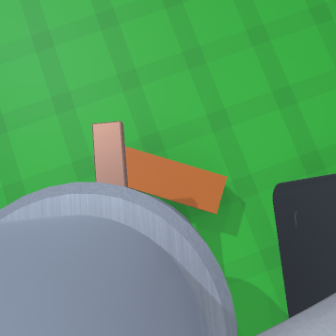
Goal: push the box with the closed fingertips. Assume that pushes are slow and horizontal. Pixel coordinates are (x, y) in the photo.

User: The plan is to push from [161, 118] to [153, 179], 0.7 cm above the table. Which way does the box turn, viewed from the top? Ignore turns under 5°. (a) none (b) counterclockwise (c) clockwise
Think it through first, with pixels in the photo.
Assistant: In the photo, it goes mostly down.
The center of mass is at [169, 181].
The push's line passes left of the center of mass.
Pushing down, left of the center of mass, turns it counterclockwise.
Answer: b
